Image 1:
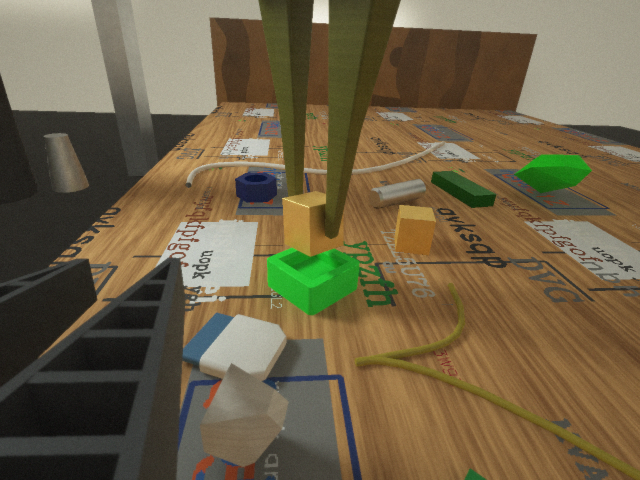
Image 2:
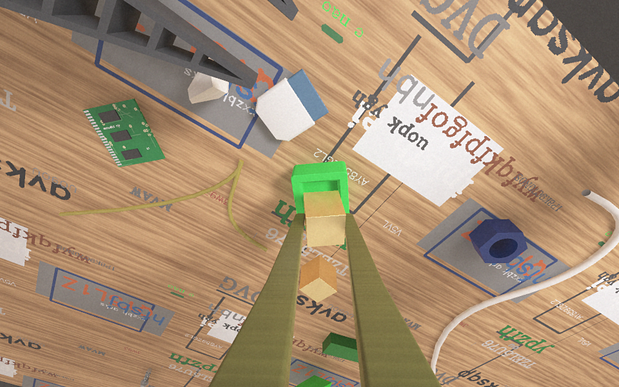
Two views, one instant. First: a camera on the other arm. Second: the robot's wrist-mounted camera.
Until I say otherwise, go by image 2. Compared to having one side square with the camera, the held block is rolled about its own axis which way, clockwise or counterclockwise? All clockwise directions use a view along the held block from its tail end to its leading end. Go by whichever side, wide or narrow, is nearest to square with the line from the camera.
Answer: clockwise

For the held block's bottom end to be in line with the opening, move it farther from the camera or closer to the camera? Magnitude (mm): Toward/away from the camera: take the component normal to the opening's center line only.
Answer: 0.2 mm farther

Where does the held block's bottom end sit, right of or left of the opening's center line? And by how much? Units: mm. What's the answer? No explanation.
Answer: 0.0 mm

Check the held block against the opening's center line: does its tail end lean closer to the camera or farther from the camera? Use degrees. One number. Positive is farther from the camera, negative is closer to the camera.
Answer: 2

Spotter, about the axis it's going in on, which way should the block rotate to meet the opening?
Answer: Counterclockwise

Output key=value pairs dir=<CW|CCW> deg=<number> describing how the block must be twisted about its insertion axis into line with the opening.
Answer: dir=CCW deg=5

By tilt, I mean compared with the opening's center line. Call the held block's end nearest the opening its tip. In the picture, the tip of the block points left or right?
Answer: left

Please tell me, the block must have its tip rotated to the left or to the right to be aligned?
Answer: To the right.

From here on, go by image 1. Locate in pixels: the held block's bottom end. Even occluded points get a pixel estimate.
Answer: (313, 244)

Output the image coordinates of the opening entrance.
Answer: (313, 260)

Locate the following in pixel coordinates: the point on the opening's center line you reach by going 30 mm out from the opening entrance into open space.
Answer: (315, 211)

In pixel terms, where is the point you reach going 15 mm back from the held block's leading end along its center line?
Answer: (313, 218)

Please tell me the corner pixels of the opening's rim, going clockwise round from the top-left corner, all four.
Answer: (282, 259), (314, 245), (343, 261), (312, 277)

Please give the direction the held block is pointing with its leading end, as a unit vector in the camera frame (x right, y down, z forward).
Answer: [0.01, 0.93, 0.37]

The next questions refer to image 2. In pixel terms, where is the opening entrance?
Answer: (321, 198)

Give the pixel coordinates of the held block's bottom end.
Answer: (321, 205)

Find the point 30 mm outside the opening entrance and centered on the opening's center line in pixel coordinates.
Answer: (320, 224)

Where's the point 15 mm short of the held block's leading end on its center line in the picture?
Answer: (323, 219)

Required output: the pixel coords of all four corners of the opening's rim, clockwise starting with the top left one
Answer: (302, 184), (337, 181), (339, 210), (306, 213)

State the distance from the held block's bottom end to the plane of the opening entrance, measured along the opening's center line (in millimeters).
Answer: 10.1

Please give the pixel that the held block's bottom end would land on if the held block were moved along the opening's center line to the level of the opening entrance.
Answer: (321, 197)

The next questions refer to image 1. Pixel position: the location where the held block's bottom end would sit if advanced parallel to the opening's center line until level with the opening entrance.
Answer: (313, 260)

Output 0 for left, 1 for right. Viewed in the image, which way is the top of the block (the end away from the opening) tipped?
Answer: 0

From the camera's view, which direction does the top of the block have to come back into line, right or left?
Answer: Right
